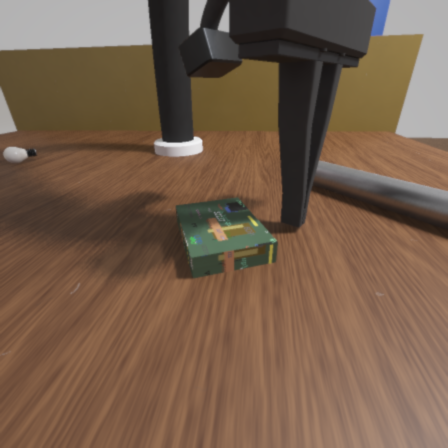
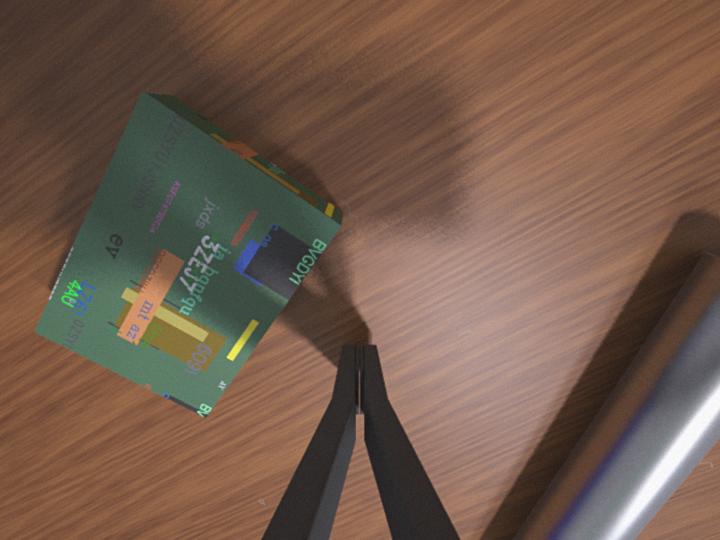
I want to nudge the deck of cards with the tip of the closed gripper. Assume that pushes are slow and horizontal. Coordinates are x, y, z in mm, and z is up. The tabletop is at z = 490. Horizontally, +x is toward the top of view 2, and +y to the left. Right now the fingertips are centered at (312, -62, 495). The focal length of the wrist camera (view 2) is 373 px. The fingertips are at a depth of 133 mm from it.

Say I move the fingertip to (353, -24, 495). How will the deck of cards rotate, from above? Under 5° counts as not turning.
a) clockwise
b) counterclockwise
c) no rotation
b
